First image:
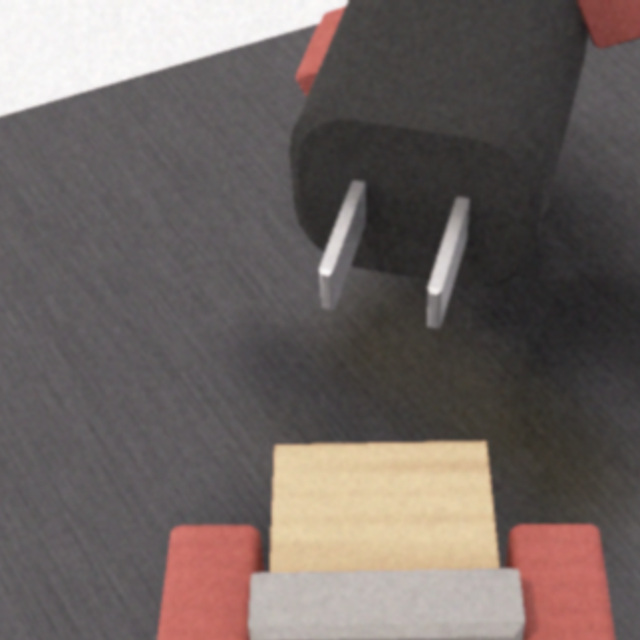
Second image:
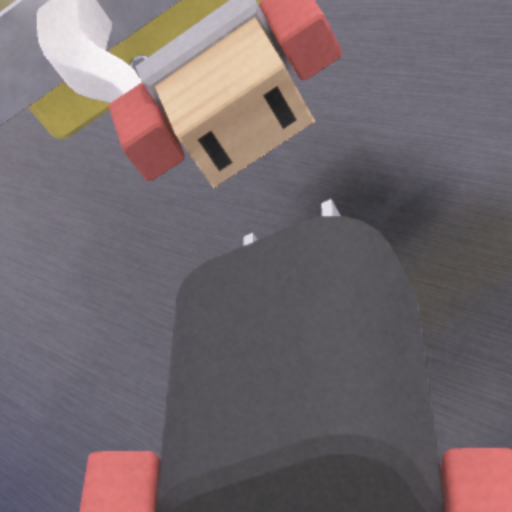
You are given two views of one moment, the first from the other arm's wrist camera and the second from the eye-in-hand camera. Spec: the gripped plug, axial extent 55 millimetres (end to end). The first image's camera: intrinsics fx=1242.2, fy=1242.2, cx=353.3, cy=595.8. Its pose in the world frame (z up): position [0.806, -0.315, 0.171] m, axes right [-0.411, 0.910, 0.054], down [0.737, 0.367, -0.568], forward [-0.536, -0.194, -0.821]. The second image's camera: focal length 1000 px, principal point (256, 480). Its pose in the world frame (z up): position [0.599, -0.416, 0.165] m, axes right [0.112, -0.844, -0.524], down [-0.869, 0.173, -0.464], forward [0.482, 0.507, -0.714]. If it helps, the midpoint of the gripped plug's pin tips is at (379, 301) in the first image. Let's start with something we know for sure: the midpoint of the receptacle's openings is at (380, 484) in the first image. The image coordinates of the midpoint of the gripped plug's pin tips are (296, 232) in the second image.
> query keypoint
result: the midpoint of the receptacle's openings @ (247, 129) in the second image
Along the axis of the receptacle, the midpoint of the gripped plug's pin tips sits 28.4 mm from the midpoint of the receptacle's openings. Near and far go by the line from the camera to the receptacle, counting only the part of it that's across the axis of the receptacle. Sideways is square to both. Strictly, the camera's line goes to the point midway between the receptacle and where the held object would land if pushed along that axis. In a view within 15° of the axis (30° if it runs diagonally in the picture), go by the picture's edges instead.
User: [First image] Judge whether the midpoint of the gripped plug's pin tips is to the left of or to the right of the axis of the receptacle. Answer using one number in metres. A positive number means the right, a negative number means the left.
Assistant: +0.001
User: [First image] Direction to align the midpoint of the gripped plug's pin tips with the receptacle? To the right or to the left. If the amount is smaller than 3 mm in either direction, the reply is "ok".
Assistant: ok
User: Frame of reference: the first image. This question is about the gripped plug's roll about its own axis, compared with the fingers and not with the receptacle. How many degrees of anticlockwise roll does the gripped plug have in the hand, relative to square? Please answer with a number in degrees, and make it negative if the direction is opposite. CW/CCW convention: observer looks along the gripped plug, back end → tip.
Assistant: +26
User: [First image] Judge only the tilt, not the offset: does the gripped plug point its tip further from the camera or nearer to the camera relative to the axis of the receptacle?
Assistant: Further
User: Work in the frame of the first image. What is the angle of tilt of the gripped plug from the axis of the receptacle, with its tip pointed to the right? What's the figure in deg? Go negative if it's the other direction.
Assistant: -16
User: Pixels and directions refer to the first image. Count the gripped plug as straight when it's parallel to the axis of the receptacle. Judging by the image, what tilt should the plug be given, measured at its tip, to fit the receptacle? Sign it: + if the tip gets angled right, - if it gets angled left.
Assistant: 16°
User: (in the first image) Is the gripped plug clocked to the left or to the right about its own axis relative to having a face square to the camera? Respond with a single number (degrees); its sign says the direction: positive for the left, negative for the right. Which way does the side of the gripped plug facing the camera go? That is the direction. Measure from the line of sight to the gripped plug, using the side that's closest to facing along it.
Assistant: +14
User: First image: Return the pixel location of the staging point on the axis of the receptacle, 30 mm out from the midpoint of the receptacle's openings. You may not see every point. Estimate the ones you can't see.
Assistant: (374, 292)
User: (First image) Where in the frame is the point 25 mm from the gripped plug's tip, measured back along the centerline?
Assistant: (428, 156)
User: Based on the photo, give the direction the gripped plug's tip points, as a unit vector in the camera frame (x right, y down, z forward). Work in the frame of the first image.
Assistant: [-0.25, 0.84, -0.48]
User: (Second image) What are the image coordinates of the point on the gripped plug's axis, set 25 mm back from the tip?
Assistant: (298, 350)
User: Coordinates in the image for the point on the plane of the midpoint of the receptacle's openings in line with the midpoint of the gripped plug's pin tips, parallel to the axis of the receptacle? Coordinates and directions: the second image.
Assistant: (244, 131)
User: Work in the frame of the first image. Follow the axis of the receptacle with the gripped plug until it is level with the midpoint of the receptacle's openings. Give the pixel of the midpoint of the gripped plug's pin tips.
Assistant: (385, 484)
